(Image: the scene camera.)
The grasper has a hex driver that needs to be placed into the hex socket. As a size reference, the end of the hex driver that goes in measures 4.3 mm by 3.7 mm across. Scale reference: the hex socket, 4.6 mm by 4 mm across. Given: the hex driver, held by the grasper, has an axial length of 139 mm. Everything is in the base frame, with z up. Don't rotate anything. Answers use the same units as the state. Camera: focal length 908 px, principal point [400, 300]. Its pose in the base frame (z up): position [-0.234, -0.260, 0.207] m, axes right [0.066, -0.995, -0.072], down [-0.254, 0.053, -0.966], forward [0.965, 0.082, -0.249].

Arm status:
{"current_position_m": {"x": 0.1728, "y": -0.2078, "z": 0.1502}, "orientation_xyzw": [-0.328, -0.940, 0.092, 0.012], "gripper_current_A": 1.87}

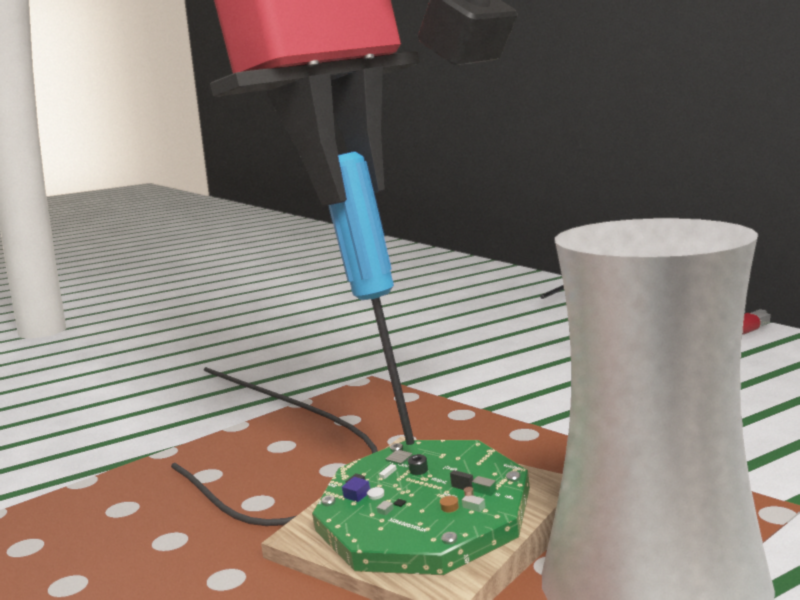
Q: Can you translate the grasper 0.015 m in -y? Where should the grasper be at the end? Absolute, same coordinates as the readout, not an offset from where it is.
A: {"x": 0.1728, "y": -0.2228, "z": 0.1502}

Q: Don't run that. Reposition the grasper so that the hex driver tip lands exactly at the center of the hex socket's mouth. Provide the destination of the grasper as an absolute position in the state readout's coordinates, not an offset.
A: {"x": 0.1609, "y": -0.2112, "z": 0.1479}
